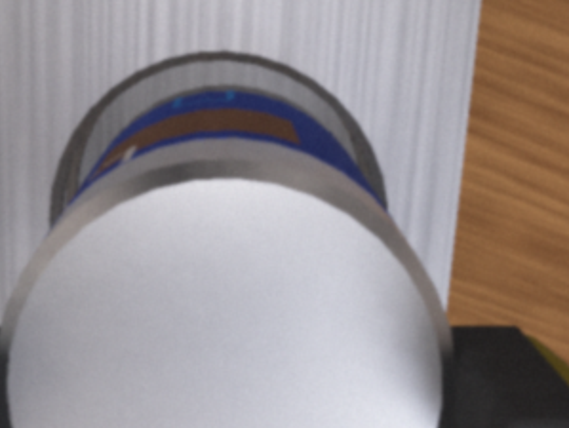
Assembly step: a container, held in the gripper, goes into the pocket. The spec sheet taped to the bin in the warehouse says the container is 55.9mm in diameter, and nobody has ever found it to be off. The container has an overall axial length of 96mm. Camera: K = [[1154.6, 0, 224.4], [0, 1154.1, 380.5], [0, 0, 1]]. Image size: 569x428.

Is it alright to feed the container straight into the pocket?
Yes. It's lined up and straight, so slide it straight in.

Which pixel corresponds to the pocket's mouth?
(218, 226)

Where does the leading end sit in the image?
(225, 228)

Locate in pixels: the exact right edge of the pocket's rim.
(378, 226)

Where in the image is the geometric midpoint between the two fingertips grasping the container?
(224, 378)

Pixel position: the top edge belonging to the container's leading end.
(225, 94)

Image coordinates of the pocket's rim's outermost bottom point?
(219, 377)

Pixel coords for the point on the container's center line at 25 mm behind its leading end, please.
(225, 258)

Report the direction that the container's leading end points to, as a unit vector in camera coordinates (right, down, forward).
[0.00, -0.33, 0.94]

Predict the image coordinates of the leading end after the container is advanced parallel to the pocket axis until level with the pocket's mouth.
(225, 226)
